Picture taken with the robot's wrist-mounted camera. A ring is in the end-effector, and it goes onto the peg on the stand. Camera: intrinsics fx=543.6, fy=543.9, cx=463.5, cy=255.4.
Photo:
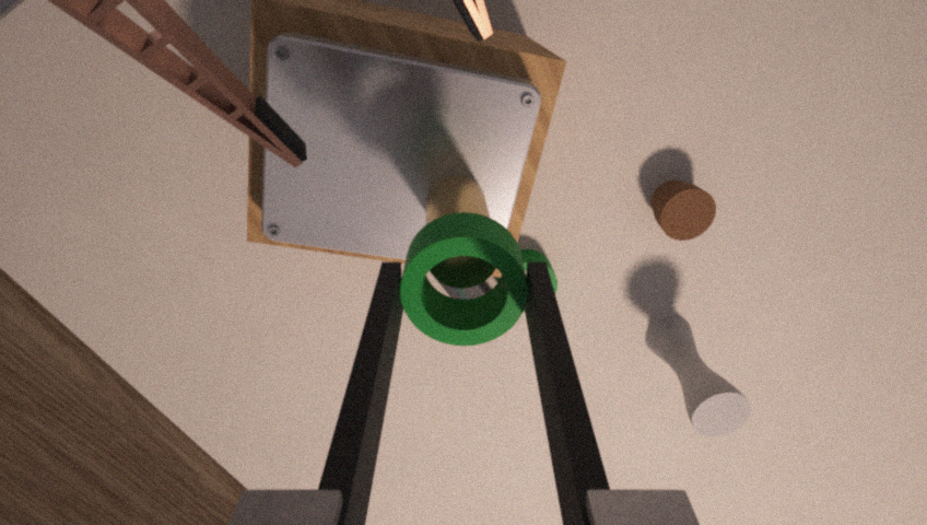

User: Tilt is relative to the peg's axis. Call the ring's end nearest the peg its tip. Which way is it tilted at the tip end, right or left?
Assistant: right
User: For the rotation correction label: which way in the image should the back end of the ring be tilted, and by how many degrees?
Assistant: Right, 4°
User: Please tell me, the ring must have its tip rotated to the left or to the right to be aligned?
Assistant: To the left.
